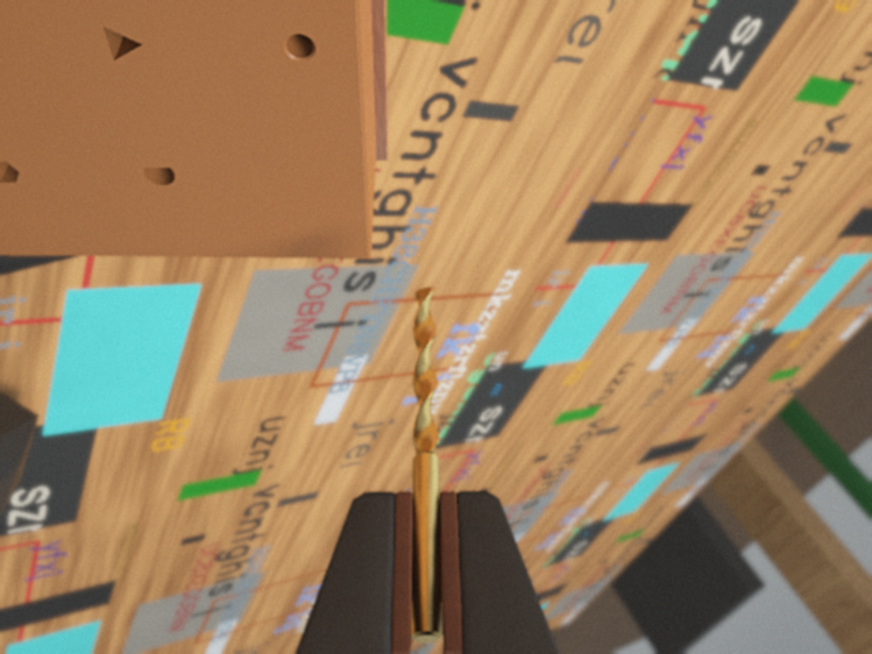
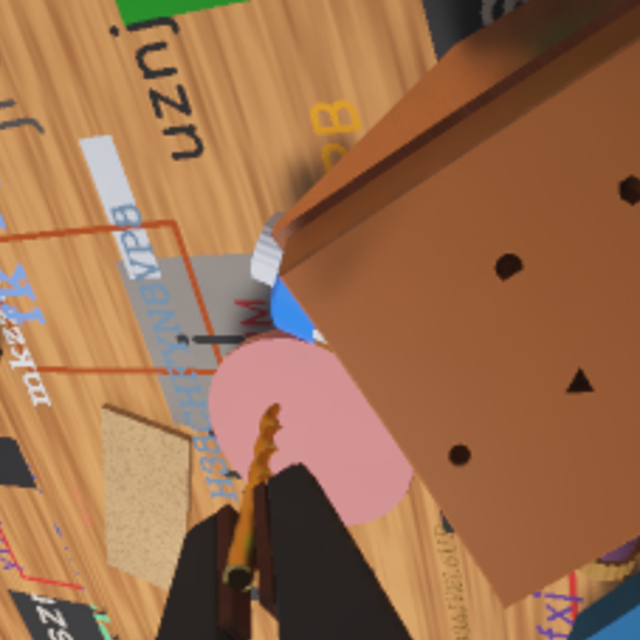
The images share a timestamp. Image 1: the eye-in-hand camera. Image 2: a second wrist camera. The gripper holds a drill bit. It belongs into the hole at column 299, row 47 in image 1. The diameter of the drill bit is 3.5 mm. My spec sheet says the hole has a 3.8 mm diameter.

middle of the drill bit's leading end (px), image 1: (424, 291)
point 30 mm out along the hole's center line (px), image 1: (277, 199)
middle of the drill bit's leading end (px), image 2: (273, 412)
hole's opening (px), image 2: (460, 455)
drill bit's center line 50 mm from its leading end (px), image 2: (240, 571)
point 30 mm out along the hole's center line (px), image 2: (475, 535)
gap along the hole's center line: 18.9 mm
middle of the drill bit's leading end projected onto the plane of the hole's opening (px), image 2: (281, 372)
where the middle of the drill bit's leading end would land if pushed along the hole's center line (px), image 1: (424, 204)
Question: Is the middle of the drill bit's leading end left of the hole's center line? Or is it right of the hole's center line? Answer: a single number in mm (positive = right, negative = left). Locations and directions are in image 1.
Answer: +20.0
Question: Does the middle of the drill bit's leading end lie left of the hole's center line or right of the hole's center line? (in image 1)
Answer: right
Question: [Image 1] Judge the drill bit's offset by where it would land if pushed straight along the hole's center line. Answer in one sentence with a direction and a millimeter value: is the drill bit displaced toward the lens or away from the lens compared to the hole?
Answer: It is displaced 28.1 mm away from the lens.
